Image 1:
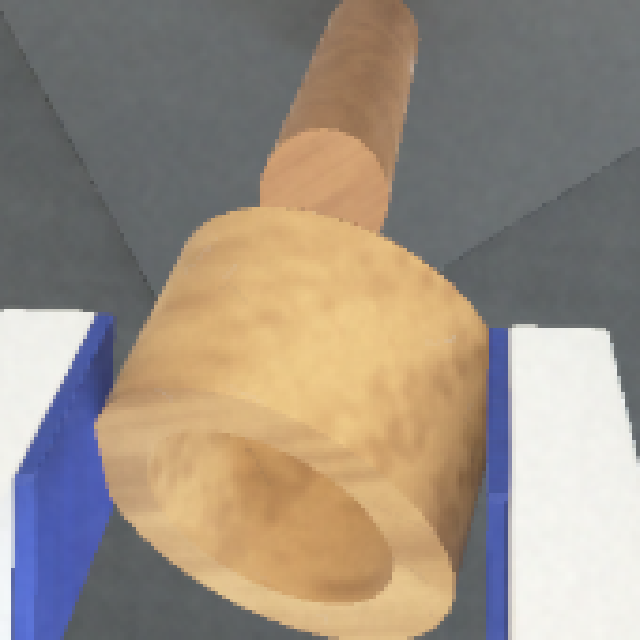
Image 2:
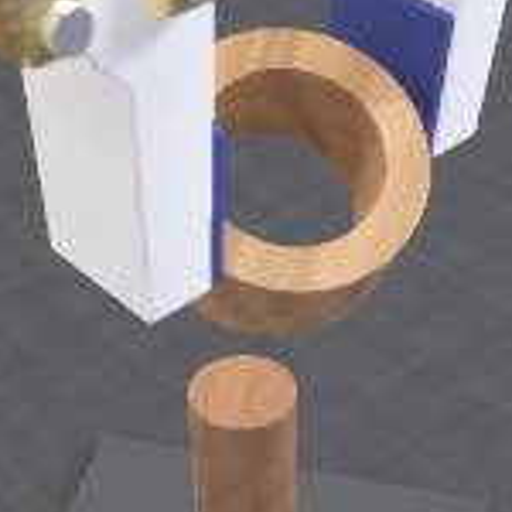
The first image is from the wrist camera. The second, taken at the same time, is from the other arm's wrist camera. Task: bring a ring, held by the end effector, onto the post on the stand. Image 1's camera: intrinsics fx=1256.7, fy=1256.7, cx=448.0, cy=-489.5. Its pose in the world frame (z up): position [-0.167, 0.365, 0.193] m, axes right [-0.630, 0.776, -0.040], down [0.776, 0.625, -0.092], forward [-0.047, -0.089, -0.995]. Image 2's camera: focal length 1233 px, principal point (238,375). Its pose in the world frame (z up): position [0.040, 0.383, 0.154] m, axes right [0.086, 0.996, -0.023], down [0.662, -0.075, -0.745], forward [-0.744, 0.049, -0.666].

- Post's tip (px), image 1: (323,196)
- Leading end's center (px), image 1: (337,328)
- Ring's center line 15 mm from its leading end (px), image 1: (279,485)
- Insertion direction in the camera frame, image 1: [0.04, 0.09, 0.99]
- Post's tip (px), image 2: (242,391)
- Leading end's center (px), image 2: (268,213)
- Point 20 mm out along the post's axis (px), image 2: (239,286)
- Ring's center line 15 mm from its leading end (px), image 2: (287,165)
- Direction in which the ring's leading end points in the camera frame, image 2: [-0.14, 0.27, 0.95]
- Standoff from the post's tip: 29.6 mm
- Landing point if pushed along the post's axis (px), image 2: (269,373)
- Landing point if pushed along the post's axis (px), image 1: (367,198)

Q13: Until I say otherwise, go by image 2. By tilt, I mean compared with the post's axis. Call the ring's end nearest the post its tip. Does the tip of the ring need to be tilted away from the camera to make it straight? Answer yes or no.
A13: no

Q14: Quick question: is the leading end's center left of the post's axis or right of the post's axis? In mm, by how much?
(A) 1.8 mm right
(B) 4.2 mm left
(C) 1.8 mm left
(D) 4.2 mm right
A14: D

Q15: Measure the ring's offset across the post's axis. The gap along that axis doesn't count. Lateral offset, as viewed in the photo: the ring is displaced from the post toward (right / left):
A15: Right

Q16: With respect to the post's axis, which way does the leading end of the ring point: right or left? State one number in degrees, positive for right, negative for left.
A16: -9

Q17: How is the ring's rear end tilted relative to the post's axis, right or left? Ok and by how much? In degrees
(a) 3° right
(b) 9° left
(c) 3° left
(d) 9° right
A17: d

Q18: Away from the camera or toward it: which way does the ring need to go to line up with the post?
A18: toward

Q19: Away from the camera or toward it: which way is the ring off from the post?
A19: away

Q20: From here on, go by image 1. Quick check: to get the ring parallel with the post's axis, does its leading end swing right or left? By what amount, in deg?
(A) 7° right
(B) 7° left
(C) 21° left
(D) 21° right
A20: B
